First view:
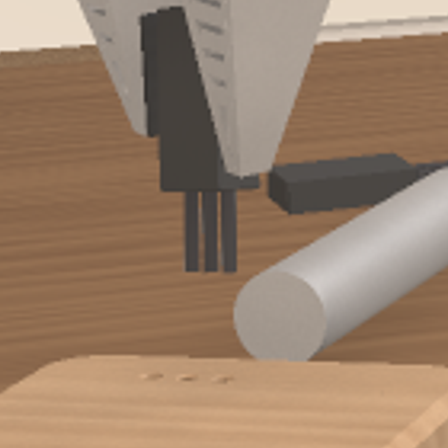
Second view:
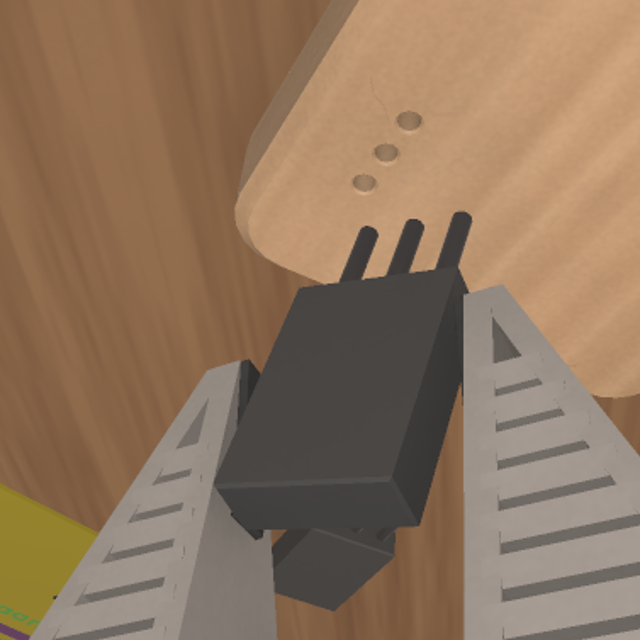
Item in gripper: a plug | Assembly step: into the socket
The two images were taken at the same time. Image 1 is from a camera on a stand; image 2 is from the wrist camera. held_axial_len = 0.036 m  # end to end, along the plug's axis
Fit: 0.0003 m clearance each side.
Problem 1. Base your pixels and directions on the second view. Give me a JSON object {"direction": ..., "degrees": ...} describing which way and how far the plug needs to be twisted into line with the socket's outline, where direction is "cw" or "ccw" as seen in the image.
{"direction": "ccw", "degrees": 39}

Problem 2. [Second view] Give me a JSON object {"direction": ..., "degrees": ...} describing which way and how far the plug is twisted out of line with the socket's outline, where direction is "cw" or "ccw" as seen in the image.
{"direction": "cw", "degrees": 39}

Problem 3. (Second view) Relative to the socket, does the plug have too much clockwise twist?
Yes.

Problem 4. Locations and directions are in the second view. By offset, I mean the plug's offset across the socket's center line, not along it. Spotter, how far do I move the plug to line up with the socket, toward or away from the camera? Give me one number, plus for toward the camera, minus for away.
-3.5 mm

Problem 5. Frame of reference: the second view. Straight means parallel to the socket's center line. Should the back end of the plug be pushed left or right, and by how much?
Right, 11°

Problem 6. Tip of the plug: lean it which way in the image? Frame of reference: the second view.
Left

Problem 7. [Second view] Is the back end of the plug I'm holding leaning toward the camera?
Yes.

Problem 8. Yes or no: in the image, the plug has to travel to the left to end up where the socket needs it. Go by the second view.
Yes
